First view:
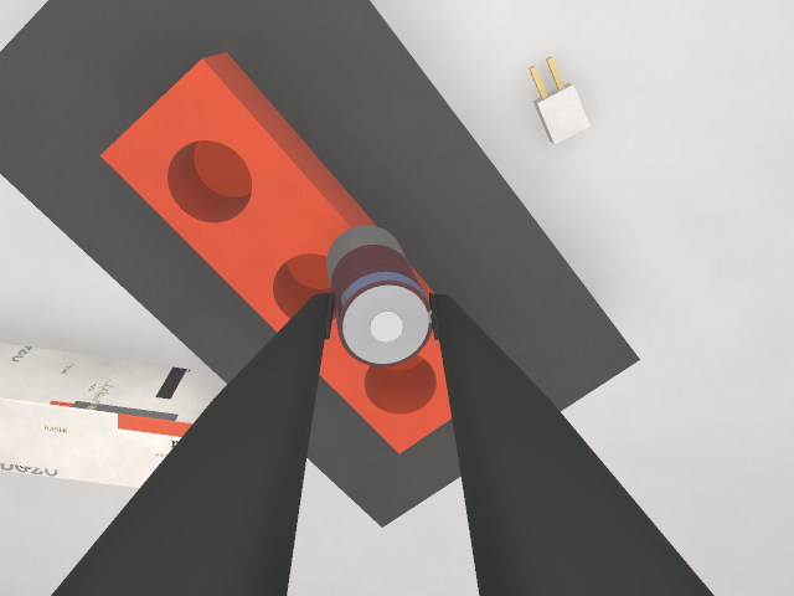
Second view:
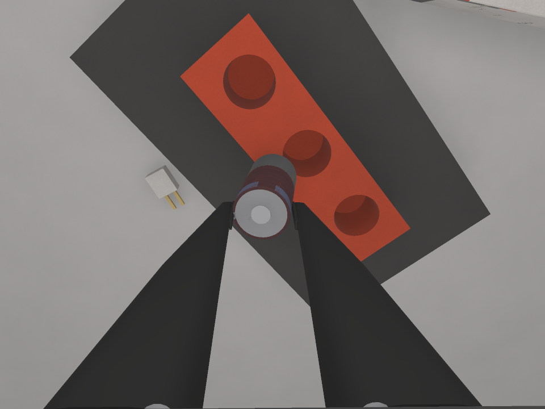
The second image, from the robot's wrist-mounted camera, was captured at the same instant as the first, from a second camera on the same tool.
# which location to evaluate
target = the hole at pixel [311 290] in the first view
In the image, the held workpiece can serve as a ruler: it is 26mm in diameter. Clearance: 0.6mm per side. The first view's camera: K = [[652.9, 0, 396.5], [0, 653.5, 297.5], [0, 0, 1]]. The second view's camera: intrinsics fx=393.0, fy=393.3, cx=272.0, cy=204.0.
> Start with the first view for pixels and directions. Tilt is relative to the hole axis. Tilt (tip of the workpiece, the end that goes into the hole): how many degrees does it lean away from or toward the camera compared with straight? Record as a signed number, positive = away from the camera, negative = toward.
2°
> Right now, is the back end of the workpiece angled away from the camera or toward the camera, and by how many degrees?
Toward the camera, 2 degrees
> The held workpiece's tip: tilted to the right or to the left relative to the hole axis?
left
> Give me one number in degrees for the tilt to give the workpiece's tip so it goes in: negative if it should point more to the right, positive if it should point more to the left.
-8°
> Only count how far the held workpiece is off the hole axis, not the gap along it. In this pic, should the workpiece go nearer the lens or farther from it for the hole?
Farther
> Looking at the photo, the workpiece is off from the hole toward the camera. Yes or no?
Yes
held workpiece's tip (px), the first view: (365, 261)
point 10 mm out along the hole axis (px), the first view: (309, 301)
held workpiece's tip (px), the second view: (273, 176)
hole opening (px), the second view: (307, 154)
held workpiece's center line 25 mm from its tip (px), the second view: (267, 192)
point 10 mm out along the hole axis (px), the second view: (308, 159)
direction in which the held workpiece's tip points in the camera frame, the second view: [0.11, -0.40, 0.91]
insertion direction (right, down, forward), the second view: [-0.02, -0.40, 0.92]
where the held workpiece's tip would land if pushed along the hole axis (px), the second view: (273, 174)
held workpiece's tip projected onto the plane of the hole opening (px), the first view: (365, 258)
